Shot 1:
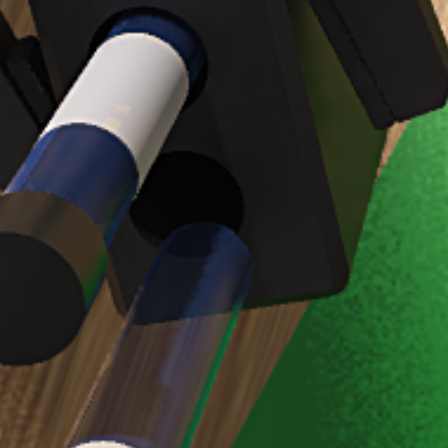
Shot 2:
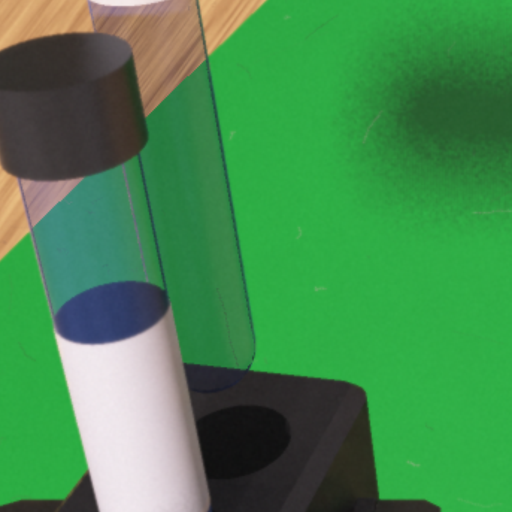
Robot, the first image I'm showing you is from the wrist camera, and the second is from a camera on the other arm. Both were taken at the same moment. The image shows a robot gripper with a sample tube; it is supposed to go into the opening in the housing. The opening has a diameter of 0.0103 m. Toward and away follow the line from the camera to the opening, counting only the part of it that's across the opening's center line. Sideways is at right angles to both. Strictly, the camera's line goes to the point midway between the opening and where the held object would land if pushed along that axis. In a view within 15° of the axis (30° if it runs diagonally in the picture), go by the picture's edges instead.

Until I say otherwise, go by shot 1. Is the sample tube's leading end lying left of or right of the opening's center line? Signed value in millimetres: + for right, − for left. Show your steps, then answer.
Tip at (211, 250), opening at (185, 204)
Gap along the axis ≈ 4.1 mm
Pushed straight in, it lands at (220, 229)
Its miss has a component of 41.4 px right
Scale that way ≈ 11.53 px/mm
Offset = 41.4 / 11.53 = 3.6 mm
So: 3.6
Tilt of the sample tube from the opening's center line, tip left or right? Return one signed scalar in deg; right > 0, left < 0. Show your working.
Tip at (211, 250)
20 mm back along its center line: (163, 362)
If it were straight, that would be at (165, 363)
The difference has a component of 1.6 px left
At about 13.08 px/mm, that's 1.6 / 13.08 = 0.1 mm
Its tail end leans asin(0.1 / 20) = 0° that way
So: 0
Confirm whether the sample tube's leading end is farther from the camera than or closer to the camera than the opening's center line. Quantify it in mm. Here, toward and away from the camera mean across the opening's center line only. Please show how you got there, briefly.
Shot 1: tip at (211, 250), opening at (185, 204)
Shot 2: tip at (216, 382), opening at (234, 440)
Let g be the gap along the axis, d the offset away from shot 1's camera, and s the offset to the right in shot 1
s ≈ 3.6 mm
In shot 1 it looks 2.7 mm out along the axis: 0.46 g + 0.89 d - 0.02 s = 2.7
In shot 2 it looks 5.5 mm out along the axis: 0.79 g + 0.26 d + 0.56 s = 5.5
Solving: g = 4.1 mm, d = 1.0 mm
So: 1.0 mm farther
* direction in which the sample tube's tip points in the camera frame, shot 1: [0.02, -0.35, 0.94]
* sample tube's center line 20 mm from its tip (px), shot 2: (180, 194)
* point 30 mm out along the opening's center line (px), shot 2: (180, 149)
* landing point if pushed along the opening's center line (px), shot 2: (222, 418)
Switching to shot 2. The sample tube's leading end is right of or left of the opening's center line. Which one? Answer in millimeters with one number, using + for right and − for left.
-0.6
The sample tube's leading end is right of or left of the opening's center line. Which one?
left
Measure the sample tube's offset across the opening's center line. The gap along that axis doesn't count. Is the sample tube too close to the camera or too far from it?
Too far
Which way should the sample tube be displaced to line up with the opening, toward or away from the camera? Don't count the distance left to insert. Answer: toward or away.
toward
